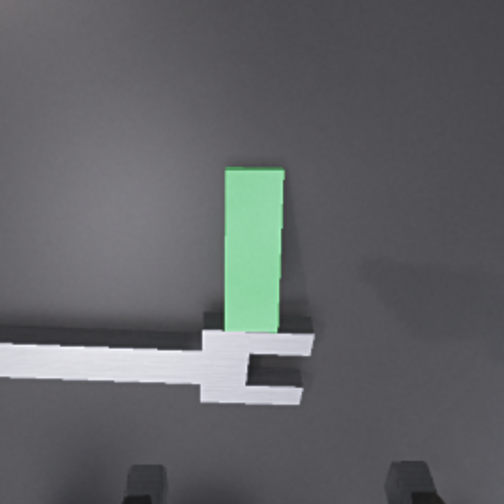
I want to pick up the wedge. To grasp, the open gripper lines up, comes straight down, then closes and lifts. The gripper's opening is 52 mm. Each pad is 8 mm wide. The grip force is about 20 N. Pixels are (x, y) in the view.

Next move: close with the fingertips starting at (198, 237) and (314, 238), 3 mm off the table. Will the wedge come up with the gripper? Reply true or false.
true
